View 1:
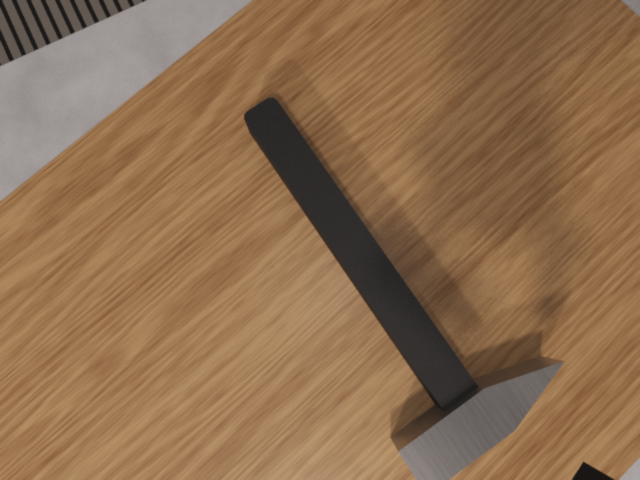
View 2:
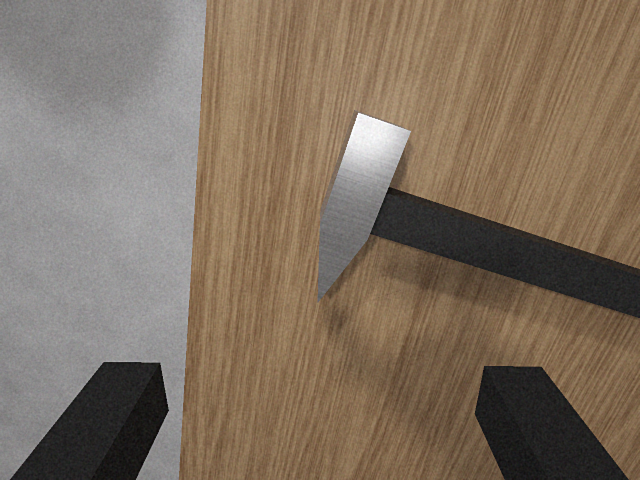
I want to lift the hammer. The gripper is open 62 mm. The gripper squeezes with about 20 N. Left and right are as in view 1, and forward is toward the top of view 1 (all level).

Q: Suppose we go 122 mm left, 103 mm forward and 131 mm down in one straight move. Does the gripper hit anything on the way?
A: No
